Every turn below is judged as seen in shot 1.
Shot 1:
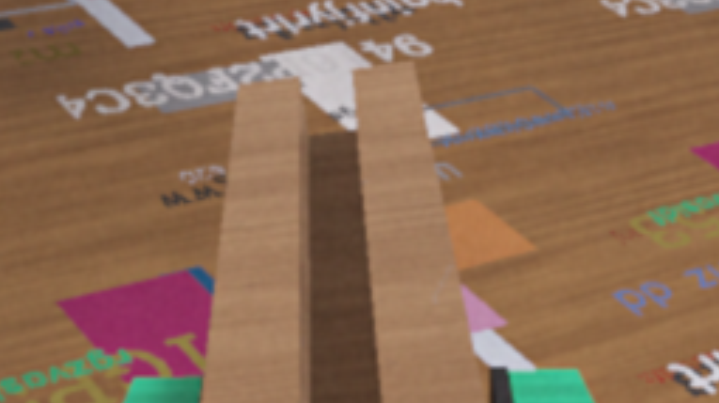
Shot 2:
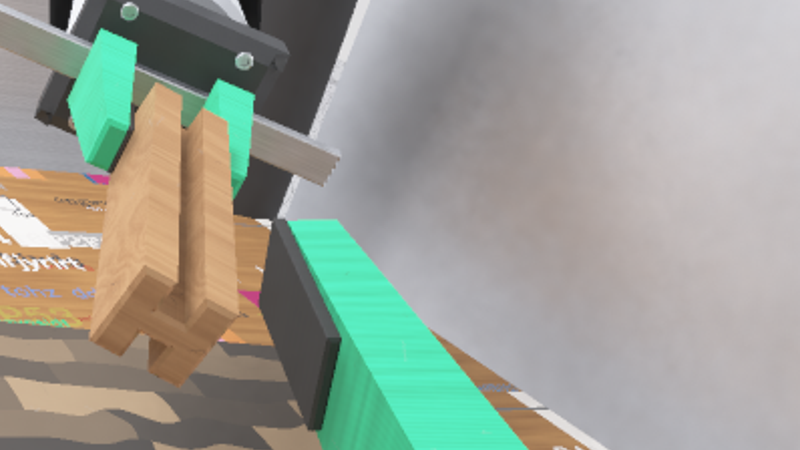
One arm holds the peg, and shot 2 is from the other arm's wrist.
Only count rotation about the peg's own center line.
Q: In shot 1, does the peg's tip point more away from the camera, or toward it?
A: Away

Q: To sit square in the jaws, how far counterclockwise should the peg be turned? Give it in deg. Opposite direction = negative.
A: -6

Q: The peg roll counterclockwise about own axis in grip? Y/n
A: Yes
